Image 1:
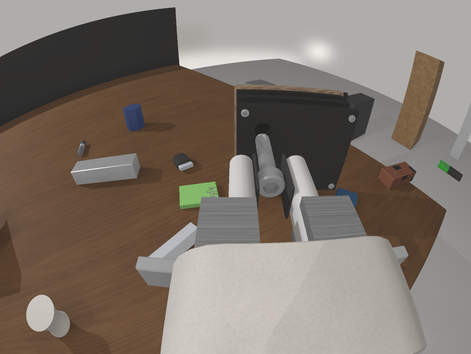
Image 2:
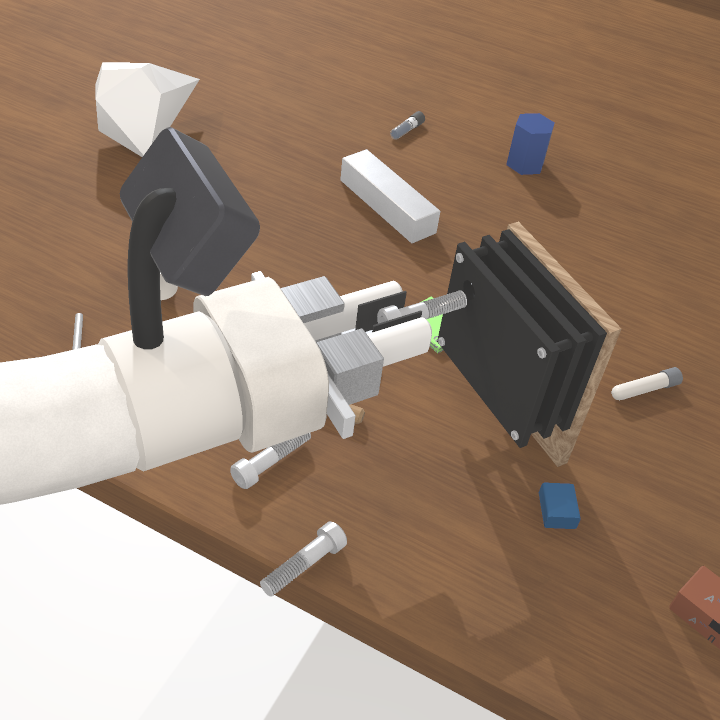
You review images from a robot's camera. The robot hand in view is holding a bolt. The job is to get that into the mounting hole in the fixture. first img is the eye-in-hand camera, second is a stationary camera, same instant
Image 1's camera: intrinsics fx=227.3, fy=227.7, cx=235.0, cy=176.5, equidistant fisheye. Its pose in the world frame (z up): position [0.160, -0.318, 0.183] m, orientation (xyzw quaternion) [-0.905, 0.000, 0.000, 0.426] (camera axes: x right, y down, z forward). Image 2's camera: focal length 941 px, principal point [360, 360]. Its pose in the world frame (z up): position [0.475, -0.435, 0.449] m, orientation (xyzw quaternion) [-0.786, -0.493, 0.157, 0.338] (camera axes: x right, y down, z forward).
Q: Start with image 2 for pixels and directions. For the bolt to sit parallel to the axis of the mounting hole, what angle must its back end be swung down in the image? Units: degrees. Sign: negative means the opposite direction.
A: 0.0
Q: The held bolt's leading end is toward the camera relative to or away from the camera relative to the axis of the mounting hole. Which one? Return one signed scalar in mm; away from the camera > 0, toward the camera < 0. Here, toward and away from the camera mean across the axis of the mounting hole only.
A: 4.7
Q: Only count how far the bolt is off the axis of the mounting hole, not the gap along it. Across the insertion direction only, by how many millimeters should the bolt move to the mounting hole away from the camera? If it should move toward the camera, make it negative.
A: -4.7 mm
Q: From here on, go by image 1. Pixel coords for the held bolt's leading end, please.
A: [262, 139]
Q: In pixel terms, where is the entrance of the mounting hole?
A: [263, 130]
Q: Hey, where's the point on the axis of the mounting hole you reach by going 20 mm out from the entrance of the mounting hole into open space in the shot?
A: [266, 145]
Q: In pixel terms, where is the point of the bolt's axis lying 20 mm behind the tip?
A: [265, 155]
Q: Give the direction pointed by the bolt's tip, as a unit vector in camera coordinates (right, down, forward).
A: [0.00, -0.64, 0.77]
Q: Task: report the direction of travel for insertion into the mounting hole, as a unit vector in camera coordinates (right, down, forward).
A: [0.00, -0.64, 0.77]
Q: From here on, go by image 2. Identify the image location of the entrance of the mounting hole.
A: [469, 290]
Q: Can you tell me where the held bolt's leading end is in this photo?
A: [462, 298]
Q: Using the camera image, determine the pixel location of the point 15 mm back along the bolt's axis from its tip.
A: [439, 305]
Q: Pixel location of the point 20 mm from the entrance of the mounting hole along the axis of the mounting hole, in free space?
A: [437, 299]
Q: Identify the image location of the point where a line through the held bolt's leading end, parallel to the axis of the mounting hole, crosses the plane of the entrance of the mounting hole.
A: [466, 297]
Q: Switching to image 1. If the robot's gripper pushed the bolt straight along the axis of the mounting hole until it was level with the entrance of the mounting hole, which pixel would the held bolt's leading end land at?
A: [261, 137]
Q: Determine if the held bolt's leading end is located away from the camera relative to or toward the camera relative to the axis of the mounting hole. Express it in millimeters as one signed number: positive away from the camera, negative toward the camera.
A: 5.5
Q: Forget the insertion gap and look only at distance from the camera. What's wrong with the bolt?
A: Too far from the camera.
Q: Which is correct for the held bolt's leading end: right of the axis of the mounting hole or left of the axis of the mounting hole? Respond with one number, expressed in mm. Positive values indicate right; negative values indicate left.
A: -1.8
